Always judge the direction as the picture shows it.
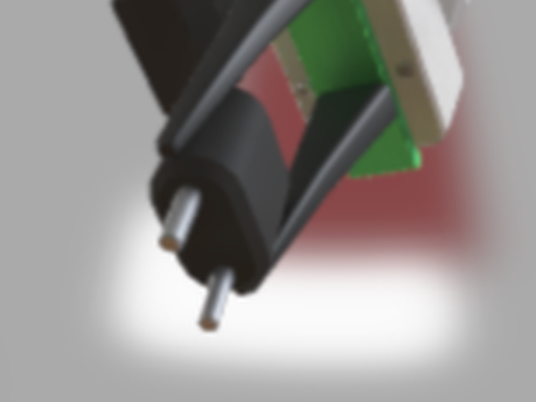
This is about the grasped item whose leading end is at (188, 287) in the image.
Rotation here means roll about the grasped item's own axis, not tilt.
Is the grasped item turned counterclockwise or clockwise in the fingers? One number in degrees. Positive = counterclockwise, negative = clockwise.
-5

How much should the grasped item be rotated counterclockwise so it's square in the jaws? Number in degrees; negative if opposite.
5
